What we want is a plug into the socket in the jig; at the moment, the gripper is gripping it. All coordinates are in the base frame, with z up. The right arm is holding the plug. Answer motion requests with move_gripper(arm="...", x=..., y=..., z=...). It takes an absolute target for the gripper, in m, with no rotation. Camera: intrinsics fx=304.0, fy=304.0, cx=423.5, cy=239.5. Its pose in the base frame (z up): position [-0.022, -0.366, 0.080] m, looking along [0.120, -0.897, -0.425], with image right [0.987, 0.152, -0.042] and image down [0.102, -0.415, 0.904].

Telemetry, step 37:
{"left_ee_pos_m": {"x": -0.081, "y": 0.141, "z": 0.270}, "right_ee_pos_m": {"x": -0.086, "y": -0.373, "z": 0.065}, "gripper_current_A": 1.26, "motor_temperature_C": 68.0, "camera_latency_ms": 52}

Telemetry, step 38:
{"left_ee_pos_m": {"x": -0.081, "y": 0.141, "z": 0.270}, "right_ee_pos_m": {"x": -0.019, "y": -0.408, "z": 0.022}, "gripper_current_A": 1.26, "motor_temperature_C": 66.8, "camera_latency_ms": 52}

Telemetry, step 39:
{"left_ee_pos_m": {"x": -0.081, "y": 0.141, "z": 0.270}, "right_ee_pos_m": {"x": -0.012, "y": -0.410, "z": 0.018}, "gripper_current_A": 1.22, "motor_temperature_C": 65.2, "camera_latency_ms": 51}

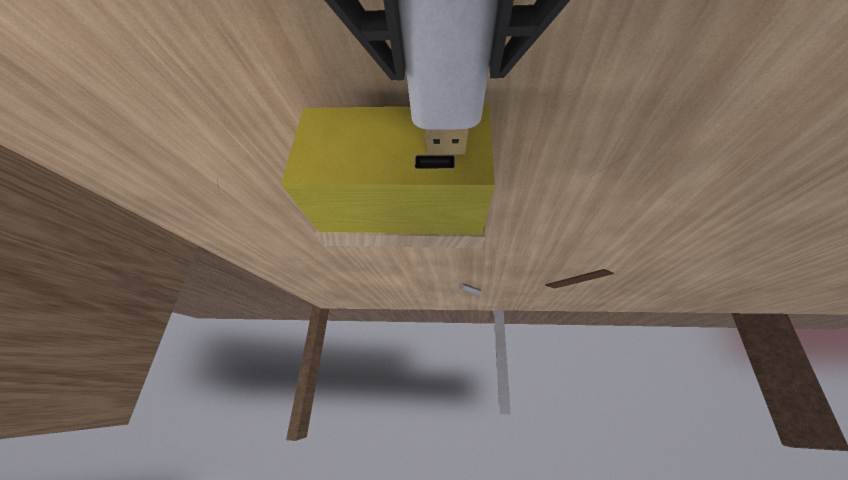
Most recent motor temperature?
65.2 C
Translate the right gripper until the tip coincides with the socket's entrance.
move_gripper(arm="right", x=-0.014, y=-0.418, z=0.017)
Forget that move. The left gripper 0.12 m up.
move_gripper(arm="left", x=-0.081, y=0.141, z=0.390)
